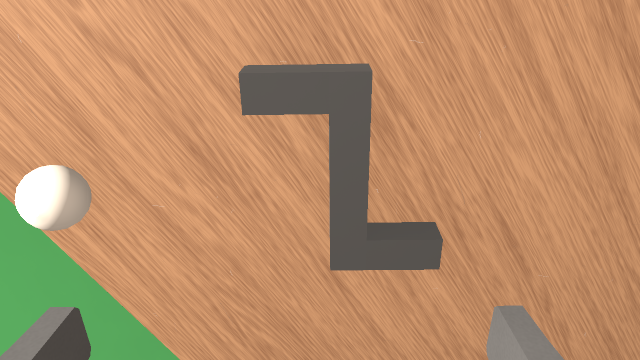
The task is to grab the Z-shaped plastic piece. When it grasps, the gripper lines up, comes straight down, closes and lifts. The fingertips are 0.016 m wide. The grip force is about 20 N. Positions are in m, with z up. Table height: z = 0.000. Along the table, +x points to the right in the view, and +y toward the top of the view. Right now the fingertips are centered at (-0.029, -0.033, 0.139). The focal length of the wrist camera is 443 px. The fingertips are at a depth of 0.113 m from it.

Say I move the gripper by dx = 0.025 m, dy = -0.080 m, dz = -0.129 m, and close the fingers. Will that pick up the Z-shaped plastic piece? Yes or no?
No
